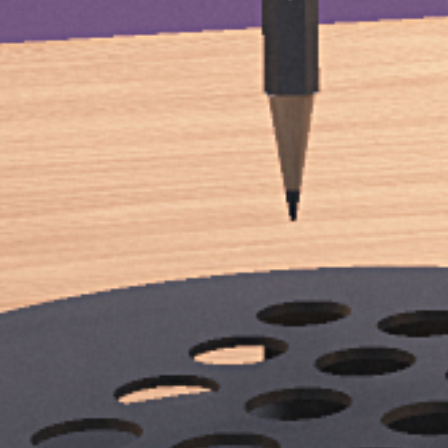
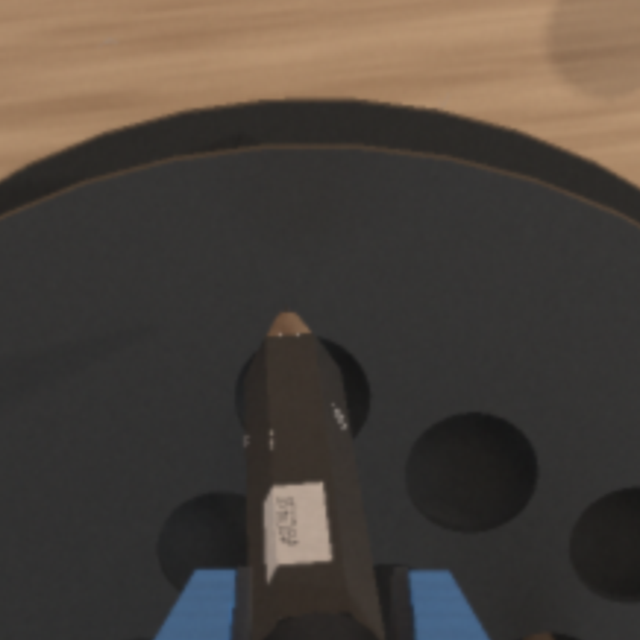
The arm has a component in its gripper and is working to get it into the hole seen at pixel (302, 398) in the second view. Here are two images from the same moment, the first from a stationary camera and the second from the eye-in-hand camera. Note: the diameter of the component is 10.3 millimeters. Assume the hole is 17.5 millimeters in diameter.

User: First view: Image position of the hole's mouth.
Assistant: (303, 313)
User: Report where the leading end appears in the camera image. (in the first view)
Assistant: (293, 221)
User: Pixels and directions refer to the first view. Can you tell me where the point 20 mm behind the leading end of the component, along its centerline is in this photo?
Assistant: (291, 114)
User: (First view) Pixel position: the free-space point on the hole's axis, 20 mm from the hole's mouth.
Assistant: (297, 205)
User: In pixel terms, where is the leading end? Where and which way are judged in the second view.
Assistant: (286, 310)
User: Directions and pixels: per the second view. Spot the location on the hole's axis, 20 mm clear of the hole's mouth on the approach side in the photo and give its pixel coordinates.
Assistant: (300, 463)
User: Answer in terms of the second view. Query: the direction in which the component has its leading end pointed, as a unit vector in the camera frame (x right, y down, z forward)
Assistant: [-0.06, -0.37, 0.93]
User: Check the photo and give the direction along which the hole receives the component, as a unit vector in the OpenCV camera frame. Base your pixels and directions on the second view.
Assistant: [-0.02, -0.42, 0.91]
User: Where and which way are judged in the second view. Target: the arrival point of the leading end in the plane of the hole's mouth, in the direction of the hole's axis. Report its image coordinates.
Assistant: (288, 273)
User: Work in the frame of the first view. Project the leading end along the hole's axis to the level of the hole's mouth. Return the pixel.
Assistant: (297, 289)
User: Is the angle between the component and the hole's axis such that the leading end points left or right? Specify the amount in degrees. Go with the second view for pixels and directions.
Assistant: Left, 2°
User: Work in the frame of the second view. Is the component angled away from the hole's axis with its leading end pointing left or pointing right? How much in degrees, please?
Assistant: Left, 2°
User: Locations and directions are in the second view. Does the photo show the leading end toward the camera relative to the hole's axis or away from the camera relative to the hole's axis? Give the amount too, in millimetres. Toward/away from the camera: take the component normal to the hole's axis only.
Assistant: Toward, 17 mm
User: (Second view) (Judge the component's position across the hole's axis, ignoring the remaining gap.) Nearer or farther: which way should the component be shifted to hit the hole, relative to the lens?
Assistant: Farther
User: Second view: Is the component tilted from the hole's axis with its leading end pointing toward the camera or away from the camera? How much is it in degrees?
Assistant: Away, 3°
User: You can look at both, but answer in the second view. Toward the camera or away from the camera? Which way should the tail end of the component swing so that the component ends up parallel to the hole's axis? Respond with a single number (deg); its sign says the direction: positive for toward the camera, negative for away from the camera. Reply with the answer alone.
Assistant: -3
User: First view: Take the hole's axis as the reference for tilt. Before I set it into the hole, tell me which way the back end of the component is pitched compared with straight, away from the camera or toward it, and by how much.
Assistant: Away from the camera by 3°
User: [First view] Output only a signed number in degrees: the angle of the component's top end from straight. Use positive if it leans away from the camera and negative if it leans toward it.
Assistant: 3
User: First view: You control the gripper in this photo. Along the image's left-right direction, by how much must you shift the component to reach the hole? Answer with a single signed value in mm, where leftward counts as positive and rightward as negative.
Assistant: -1 mm
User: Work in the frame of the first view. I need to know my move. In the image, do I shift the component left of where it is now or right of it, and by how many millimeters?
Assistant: Right of it, 1 mm
